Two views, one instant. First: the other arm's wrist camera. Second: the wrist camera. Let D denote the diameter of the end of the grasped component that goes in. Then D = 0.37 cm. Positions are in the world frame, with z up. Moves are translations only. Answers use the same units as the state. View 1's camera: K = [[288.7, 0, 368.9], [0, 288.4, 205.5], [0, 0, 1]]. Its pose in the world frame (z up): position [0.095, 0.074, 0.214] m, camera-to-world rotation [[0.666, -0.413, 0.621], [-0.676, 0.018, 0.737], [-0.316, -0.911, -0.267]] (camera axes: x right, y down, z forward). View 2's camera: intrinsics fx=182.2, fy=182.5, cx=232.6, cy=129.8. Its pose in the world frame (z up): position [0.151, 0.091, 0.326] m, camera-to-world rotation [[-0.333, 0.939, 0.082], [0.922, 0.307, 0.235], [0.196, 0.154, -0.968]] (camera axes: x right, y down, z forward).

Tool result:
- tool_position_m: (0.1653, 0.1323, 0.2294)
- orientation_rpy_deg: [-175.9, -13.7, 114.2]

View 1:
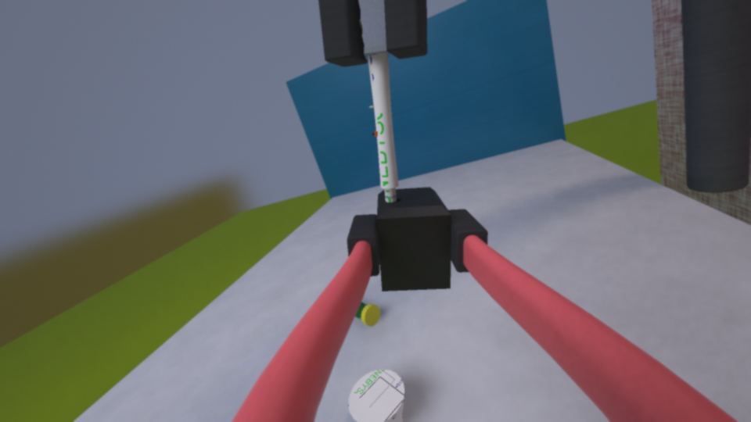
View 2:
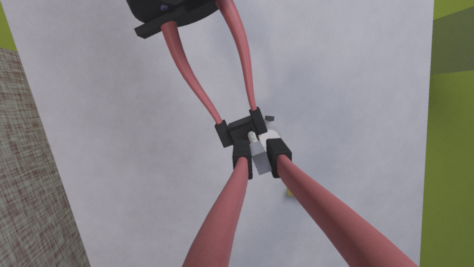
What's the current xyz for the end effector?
(0.1653, 0.1323, 0.2294)

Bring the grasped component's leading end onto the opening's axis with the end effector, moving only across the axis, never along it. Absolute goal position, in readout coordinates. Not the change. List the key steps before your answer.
Now at (0.1653, 0.1323, 0.2294)
Move by (0.0016, -0.0003, -0.0003)
x: 0.1653 + 0.0016 = 0.1669
y: 0.1323 - 0.0003 = 0.1320
z: 0.2294 - 0.0003 = 0.2291
So: (0.1669, 0.1320, 0.2291)
